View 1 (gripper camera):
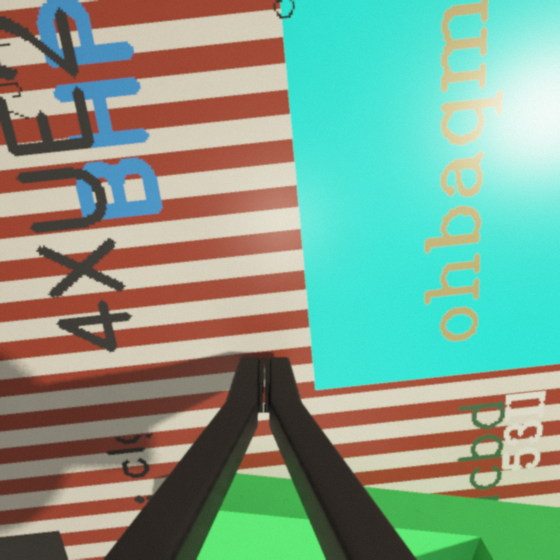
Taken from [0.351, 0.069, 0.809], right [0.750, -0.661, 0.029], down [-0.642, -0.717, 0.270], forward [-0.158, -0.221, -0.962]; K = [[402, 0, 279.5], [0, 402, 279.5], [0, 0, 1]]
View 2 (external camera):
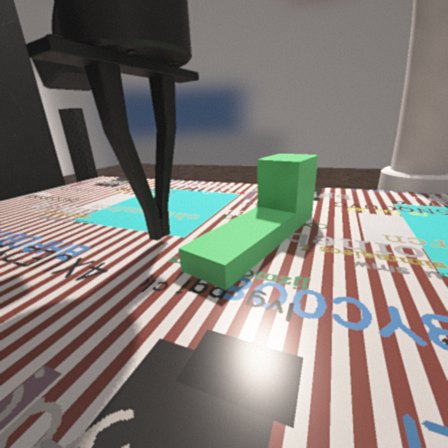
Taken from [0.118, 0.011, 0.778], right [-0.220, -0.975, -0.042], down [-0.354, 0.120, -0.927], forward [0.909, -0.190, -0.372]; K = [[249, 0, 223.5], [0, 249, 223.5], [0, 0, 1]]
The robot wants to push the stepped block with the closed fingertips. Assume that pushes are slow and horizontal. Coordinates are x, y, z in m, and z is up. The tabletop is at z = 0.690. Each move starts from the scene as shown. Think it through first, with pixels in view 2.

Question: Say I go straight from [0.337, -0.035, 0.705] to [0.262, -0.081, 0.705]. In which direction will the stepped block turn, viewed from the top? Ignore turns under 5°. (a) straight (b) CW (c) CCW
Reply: Center of mass: [272, 206]
Path: [224, 208] to [310, 232]
Looking along the push, its line passes 0.015 m right of the center of mass.
Pushing on the right turns it counterclockwise.
Answer: c

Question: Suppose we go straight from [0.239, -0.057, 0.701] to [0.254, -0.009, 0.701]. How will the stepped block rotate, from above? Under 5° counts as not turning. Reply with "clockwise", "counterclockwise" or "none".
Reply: Center of mass: [272, 206]
Path: [295, 257] to [213, 257]
Looking along the push, its line passes 0.069 m left of the center of mass.
Pushing on the left turns it clockwise.
Answer: clockwise

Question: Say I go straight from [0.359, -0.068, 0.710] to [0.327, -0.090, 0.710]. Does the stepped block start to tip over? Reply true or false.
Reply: Center of mass: [272, 206]
Path: [250, 193] to [283, 199]
The push is 0.020 m up, and the edge of the base is 0.022 m past the center of mass.
Tipping takes table friction over about 1.1, and most tables have less.
Answer: false

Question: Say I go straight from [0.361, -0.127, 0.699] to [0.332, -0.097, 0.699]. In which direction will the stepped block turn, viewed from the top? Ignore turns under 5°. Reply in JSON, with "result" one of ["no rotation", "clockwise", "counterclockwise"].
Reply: Center of mass: [272, 206]
Path: [300, 197] to [287, 208]
The line of the push goes through the center of mass.
That leaves almost no lever to turn it.
Answer: {"result": "no rotation"}

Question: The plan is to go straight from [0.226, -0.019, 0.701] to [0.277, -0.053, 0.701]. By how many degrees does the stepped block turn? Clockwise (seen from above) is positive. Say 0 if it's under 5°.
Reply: Center of mass: [272, 206]
Path: [240, 280] to [265, 234]
Looking along the push, its line passes 0.002 m right of the center of mass.
The fingertip meets that side 74° from head-on, so it slides along it, and the force ends up left of the center of mass.
That turns it clockwise.
Answer: 11
